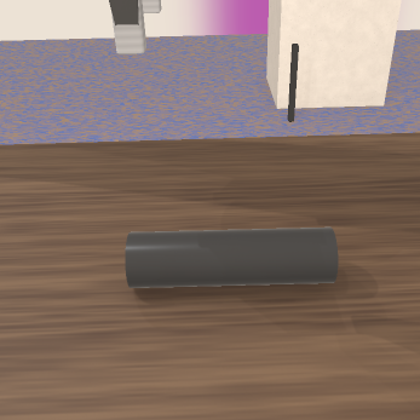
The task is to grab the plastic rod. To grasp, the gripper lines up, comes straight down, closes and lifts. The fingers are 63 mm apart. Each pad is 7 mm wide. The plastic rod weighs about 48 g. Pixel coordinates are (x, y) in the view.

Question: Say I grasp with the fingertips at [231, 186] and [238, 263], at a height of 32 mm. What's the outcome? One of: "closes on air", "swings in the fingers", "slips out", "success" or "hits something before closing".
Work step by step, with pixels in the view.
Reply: Way in: clear.
Between the pads: nothing. They close 5 mm short of it.
Answer: closes on air
